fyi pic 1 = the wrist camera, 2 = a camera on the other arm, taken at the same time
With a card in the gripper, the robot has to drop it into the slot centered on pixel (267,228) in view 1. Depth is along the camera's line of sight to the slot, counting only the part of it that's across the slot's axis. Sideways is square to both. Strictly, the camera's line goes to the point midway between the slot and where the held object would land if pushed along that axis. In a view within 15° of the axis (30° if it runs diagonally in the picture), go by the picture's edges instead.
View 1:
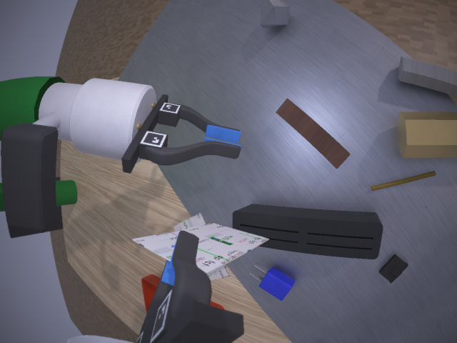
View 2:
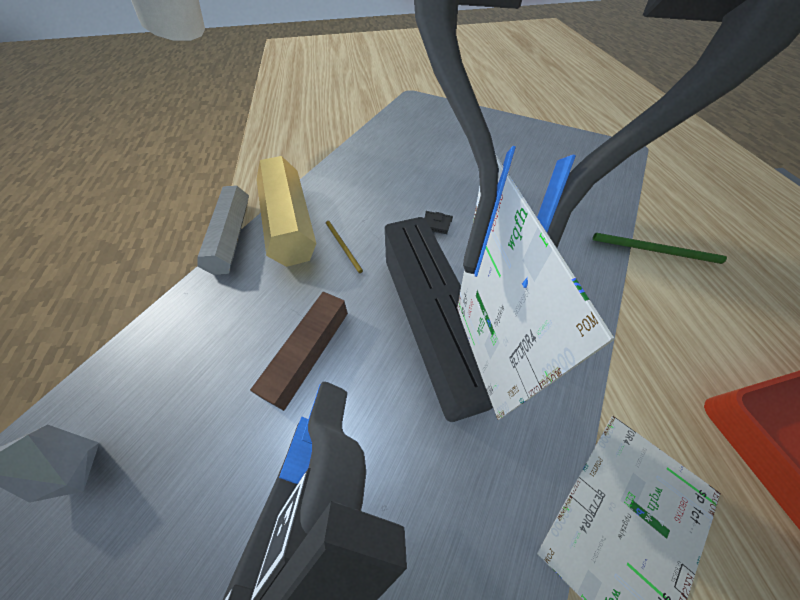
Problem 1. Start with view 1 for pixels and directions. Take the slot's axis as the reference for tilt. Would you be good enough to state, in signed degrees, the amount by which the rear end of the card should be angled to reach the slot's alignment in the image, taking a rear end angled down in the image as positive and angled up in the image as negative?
+6°

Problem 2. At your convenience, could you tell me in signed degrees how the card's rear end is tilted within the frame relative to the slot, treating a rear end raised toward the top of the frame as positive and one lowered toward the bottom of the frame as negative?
+6°

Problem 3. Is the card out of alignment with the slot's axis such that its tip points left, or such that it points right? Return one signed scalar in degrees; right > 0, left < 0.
+1

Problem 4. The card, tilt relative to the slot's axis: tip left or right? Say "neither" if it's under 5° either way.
neither

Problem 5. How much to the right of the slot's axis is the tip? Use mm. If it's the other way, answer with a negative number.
-19

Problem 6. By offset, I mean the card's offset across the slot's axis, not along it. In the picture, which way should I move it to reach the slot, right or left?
right

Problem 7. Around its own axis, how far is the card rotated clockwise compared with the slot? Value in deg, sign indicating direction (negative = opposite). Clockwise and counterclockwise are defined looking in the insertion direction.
+6

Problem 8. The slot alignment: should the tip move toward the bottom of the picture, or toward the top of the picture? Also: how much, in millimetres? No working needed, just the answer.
0 mm

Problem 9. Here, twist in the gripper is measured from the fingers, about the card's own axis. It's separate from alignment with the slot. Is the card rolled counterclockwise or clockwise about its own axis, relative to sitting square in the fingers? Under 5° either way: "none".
Counterclockwise
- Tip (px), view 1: (239, 230)
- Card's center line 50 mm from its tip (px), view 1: (202, 243)
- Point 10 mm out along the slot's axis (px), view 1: (263, 232)
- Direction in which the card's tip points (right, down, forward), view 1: [0.50, 0.07, 0.86]
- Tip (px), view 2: (476, 358)
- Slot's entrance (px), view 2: (454, 338)
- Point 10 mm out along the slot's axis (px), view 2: (457, 330)
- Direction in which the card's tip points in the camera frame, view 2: [0.11, 0.50, 0.86]
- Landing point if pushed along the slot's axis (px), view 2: (468, 370)
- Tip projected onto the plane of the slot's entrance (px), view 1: (248, 225)

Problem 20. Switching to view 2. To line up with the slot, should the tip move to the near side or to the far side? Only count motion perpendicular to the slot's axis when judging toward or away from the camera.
Far side

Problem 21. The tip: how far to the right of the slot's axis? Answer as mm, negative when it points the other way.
+13

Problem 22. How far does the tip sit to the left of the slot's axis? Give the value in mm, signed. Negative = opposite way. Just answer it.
-13
